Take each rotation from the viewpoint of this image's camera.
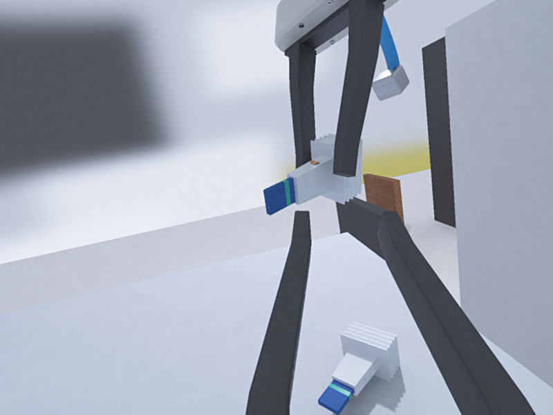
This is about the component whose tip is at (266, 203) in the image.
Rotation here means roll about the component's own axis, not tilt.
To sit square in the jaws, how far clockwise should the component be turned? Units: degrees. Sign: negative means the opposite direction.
-21.1
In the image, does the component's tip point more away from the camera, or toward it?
Toward
